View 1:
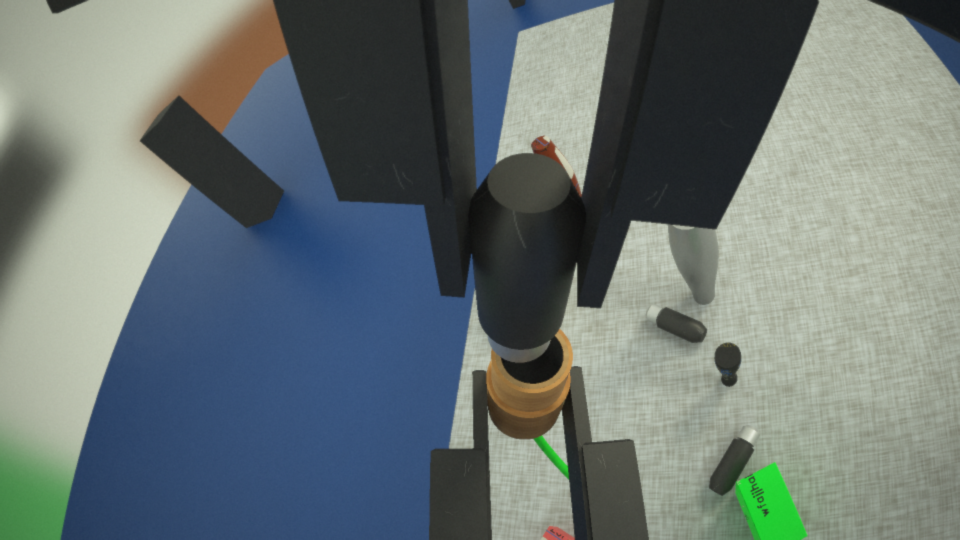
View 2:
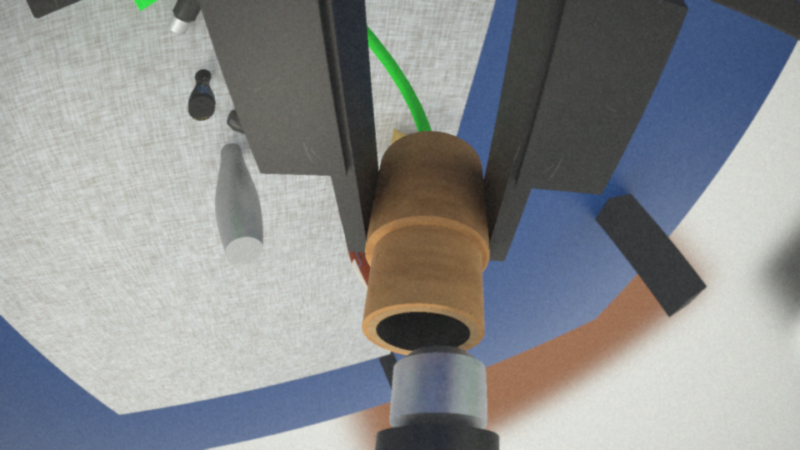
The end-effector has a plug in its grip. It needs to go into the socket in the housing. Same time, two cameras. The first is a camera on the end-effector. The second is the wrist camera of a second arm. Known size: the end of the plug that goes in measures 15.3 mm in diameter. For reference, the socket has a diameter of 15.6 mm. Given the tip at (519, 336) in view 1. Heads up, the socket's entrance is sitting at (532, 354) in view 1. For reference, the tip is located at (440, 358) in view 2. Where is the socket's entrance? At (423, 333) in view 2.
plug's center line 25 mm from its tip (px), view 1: (522, 283)
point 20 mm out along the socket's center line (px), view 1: (538, 314)
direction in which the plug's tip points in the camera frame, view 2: [0.06, -0.75, 0.66]
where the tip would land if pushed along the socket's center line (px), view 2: (440, 343)
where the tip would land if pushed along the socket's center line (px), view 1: (518, 342)
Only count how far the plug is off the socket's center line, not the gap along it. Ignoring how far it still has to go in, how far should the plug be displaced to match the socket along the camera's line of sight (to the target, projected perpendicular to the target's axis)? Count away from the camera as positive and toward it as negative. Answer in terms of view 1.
-2.9 mm
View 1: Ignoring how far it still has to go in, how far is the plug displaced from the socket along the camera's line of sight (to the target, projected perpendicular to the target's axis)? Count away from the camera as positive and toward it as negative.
+2.9 mm
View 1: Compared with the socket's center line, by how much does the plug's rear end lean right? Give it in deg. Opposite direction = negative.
0
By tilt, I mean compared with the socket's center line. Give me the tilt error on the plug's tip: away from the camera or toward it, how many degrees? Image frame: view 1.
Away from the camera, 2°
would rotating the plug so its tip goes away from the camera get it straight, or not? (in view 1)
no
